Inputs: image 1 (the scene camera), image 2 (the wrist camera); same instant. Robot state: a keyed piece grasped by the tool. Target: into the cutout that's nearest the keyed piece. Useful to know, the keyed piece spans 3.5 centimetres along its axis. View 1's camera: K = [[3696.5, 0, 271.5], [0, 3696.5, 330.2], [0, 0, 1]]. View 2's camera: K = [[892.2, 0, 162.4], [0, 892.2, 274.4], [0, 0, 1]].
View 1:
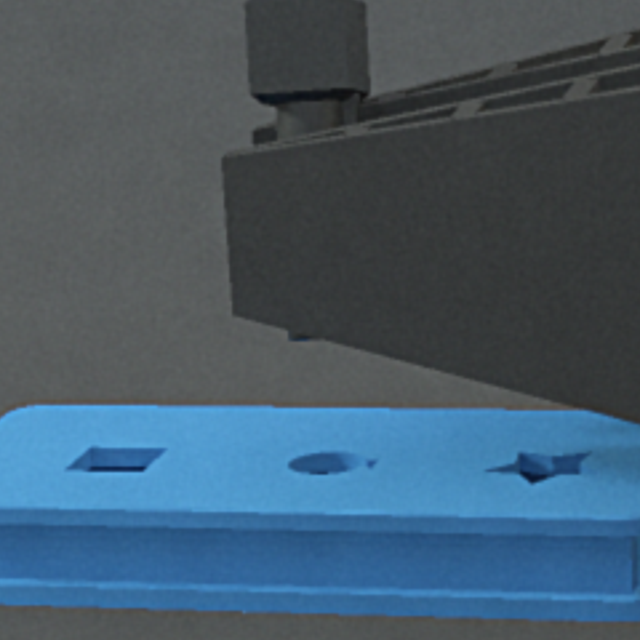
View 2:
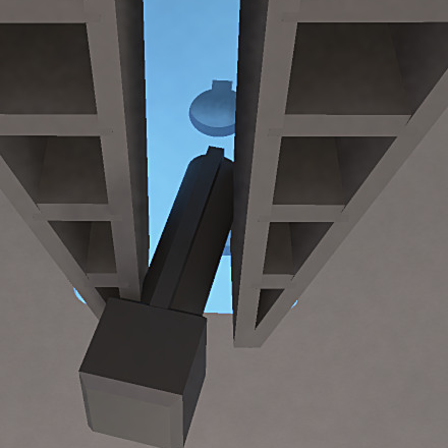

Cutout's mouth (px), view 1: (326, 462)
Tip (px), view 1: (324, 339)
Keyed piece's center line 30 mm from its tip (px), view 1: (308, 46)
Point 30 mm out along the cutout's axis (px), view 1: (307, 177)
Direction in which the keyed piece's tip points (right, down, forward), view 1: [0.05, 1.00, -0.01]
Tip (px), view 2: (216, 175)
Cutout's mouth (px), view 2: (219, 113)
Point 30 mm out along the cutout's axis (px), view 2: (224, 281)
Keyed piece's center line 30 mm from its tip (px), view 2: (145, 375)
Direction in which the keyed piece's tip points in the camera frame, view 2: [0.28, -0.75, 0.61]
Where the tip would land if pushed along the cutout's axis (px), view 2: (214, 110)
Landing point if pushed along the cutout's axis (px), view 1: (332, 461)

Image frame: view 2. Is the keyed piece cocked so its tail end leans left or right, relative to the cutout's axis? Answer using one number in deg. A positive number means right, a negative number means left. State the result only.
-15

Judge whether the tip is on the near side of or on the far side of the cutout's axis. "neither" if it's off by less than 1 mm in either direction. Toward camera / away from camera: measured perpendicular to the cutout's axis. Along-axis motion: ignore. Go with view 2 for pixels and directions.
neither

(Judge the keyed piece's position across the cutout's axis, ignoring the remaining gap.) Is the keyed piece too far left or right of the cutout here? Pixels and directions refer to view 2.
left

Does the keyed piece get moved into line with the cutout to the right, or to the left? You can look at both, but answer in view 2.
right

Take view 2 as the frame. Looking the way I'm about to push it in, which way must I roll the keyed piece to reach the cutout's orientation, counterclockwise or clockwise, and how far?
Clockwise, 3°.

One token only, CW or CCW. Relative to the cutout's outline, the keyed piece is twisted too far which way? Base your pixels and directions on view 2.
CCW

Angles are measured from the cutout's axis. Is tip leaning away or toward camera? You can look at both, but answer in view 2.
toward

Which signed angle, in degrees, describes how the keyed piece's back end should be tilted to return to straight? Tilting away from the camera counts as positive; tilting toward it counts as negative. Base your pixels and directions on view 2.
-2°

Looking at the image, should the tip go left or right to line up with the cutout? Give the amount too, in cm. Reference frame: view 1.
Left, 0.06 cm
